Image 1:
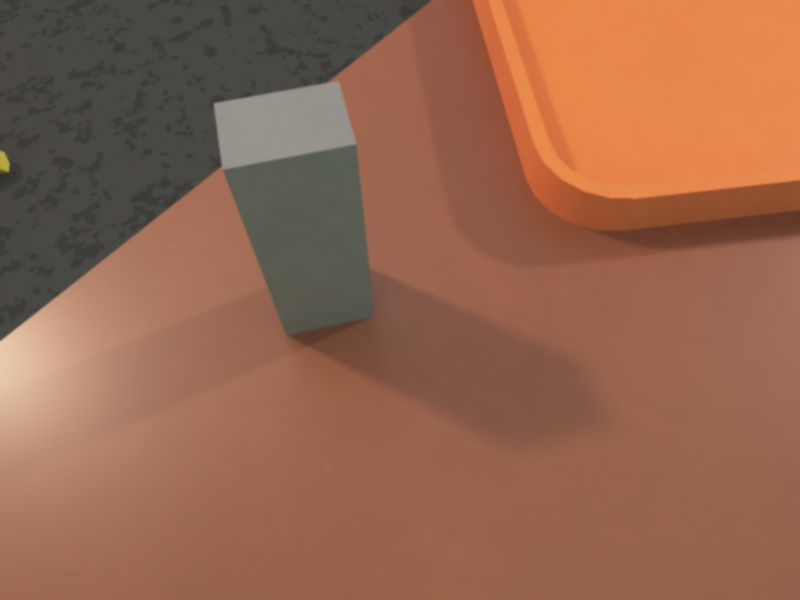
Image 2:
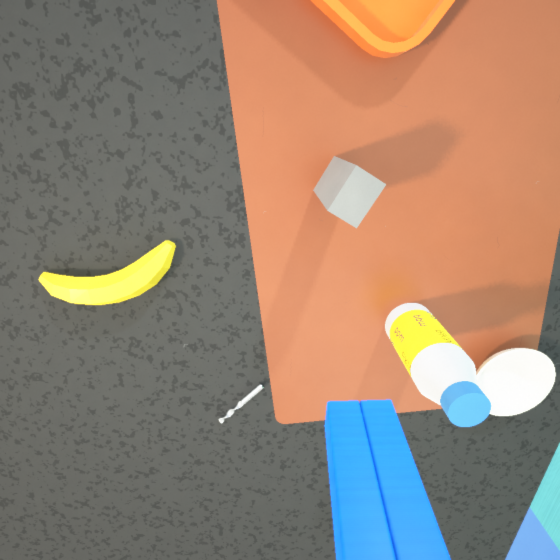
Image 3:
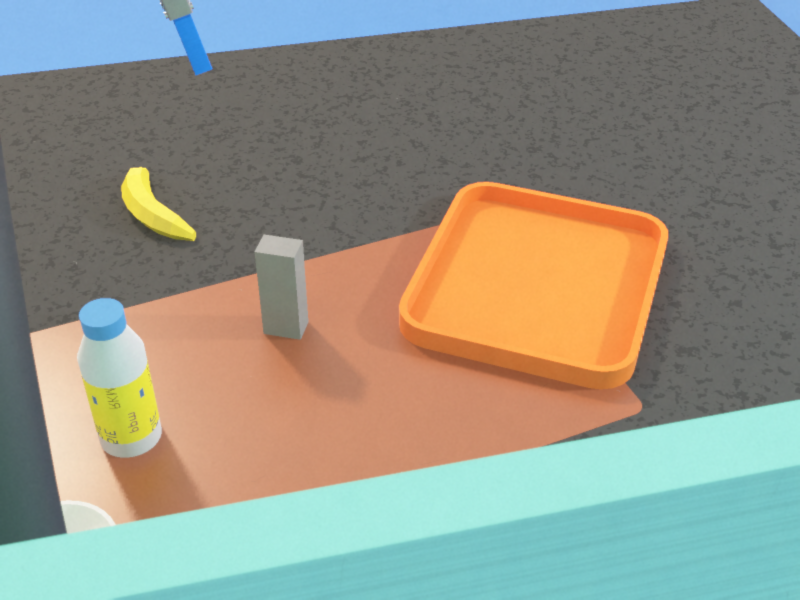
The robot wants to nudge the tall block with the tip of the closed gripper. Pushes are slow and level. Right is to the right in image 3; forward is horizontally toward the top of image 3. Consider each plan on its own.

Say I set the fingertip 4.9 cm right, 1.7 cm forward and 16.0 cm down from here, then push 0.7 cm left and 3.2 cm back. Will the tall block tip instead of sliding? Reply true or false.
true

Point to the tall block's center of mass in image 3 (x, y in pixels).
(282, 288)

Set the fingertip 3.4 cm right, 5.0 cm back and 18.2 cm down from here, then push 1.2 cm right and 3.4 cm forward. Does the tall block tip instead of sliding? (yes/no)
yes

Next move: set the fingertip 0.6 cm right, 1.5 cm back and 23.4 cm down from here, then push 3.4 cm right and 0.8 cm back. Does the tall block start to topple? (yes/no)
no
